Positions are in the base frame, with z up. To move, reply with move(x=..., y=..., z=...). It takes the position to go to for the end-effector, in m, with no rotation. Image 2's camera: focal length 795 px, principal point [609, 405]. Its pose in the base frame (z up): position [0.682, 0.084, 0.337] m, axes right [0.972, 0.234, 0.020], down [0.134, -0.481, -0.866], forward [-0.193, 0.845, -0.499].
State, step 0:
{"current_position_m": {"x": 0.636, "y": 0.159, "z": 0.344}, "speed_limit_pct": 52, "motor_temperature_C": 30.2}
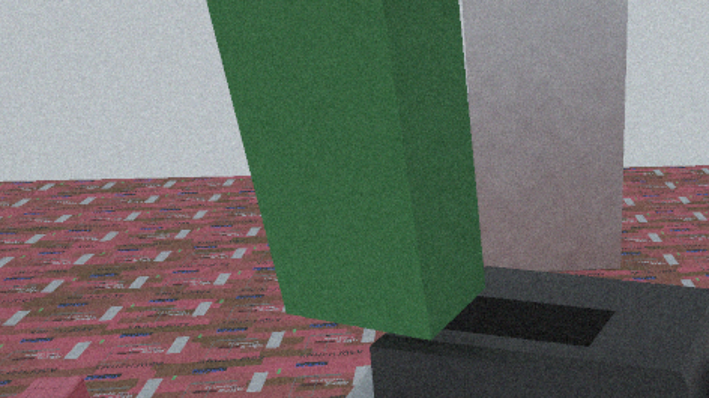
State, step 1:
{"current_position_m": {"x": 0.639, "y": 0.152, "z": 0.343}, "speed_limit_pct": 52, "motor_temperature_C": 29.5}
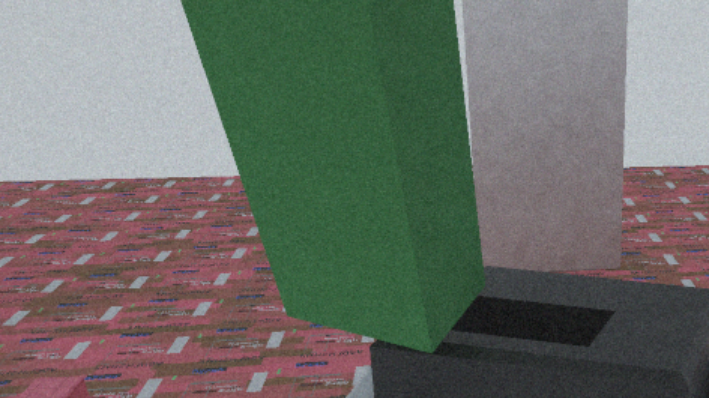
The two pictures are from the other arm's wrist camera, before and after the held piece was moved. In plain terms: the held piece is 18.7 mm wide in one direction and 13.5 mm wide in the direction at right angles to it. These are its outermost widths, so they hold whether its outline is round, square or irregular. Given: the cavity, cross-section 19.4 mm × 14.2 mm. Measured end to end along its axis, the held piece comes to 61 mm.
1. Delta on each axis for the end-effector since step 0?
{"x": 0.003, "y": -0.007, "z": -0.001}
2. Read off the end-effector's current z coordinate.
0.343
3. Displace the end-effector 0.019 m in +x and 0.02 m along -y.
move(x=0.658, y=0.132, z=0.343)
